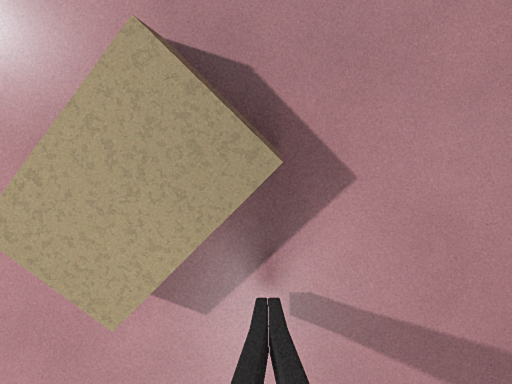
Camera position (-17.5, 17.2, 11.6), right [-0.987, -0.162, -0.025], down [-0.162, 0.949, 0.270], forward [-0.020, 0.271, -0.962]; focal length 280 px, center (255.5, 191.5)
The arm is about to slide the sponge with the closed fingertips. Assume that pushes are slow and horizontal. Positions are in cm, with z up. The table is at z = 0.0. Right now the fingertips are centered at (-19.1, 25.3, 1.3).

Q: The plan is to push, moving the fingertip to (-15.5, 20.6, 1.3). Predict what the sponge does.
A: It slides, and turns counterclockwise by about 15° (seen from above).

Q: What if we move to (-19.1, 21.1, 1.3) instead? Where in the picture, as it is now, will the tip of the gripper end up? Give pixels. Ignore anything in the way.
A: (286, 221)

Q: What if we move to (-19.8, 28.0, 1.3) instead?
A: (273, 361)

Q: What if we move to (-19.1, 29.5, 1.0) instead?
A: (254, 379)
